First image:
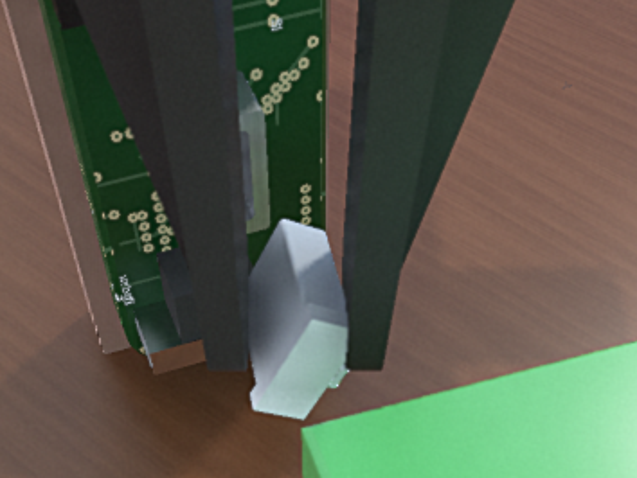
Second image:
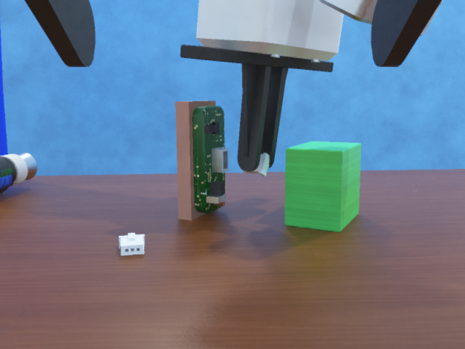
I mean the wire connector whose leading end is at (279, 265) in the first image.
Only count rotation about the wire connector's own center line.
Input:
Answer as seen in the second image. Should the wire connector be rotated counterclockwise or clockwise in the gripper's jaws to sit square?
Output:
Counterclockwise
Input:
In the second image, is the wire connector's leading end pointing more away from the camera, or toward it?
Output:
Away
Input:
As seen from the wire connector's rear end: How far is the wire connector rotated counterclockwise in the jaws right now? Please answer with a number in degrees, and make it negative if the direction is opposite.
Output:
-27
